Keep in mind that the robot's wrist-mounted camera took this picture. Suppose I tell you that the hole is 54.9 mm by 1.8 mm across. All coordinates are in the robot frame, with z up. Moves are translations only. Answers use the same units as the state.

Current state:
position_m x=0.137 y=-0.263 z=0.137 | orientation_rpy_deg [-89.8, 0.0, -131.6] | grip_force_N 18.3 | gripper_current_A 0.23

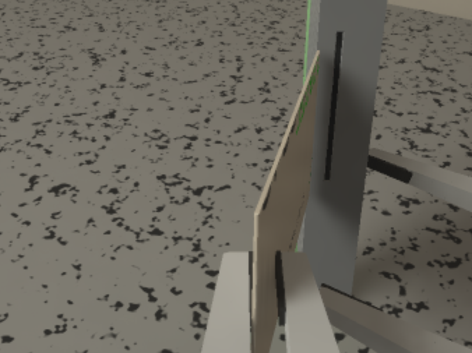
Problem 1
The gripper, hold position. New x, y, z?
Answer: x=0.137 y=-0.263 z=0.137
